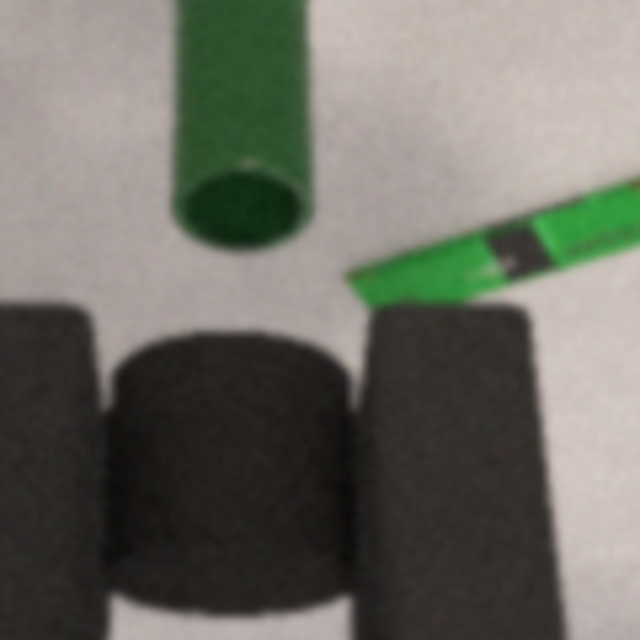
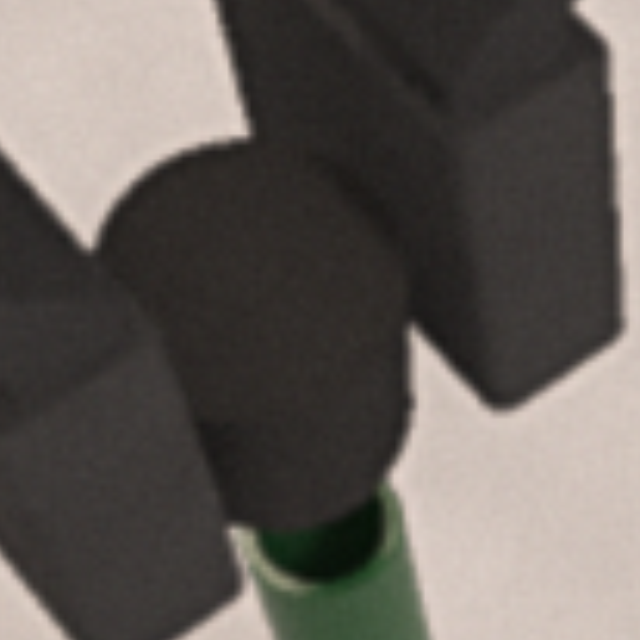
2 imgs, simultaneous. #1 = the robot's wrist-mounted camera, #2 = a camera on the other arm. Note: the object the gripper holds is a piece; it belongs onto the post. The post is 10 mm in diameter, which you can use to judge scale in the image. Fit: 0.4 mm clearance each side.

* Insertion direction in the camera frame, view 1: [0.00, -0.87, 0.49]
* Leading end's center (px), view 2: (271, 401)
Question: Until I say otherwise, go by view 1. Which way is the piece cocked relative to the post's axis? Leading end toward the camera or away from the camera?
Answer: Toward
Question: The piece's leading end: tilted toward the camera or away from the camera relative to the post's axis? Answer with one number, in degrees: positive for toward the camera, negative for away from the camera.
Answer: 9
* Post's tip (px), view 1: (243, 210)
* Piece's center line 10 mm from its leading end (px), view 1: (230, 528)
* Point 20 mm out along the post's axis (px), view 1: (244, 462)
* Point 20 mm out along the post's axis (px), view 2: (265, 328)
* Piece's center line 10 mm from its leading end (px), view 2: (255, 312)
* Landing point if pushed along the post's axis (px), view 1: (231, 210)
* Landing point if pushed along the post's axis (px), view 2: (309, 531)
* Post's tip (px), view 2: (321, 524)
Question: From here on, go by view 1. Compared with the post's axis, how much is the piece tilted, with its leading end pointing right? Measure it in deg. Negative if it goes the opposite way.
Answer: 0
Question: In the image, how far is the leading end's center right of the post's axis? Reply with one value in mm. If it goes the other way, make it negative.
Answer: -0.8
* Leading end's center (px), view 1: (231, 381)
